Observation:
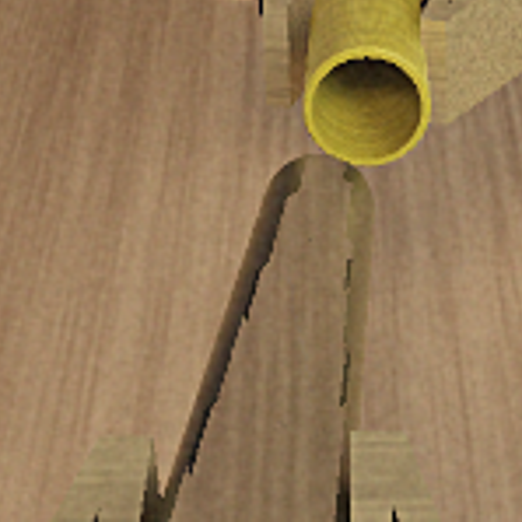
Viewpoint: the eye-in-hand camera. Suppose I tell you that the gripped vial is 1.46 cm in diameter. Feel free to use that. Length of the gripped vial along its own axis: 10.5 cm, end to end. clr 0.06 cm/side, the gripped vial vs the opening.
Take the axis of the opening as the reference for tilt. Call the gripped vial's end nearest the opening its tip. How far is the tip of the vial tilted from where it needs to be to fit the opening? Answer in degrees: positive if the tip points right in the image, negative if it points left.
+2°
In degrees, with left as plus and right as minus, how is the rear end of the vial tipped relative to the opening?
+2°
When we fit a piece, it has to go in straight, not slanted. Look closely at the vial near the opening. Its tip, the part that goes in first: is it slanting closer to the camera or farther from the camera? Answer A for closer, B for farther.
B
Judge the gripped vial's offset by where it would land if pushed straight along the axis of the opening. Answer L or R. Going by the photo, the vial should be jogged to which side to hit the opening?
R
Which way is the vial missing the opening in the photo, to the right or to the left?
It's missing it to the left.
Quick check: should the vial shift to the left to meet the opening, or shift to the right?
It should shift to the right.
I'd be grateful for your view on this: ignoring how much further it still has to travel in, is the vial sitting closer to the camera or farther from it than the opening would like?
farther
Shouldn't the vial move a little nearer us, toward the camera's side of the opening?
Yes
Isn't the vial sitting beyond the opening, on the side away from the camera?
Yes
